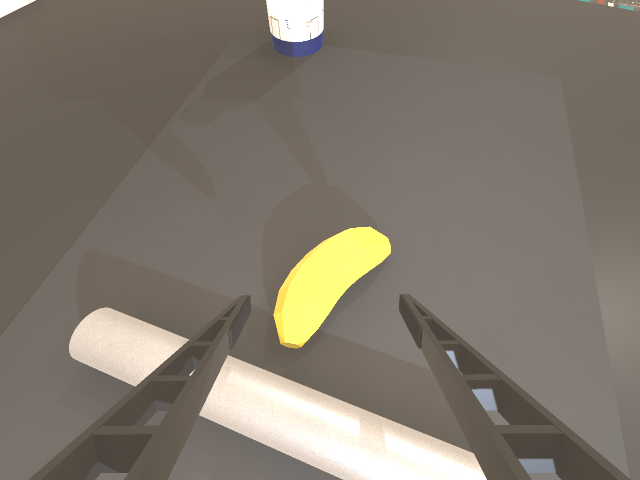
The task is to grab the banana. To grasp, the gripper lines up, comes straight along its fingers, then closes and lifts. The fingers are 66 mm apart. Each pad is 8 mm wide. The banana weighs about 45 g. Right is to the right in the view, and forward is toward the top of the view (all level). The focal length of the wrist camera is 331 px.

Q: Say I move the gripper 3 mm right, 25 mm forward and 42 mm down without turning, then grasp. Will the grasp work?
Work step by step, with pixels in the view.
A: Open fingertips: (274, 290) and (385, 289)
Their height above the table: 8 mm
Way in: clear.
The fingers overlap it by 25 mm from their tips.
Width at the pads: 36 mm
Once gripped, the pads press on it about 10° from head-on.
Weight: about 45 g
Center of mass: (330, 274)
The pads can hold that.
Answer: Yes.

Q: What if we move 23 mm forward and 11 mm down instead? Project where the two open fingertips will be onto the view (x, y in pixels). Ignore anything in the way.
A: (259, 268) and (389, 267)

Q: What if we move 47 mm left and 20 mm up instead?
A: (124, 286) and (289, 284)
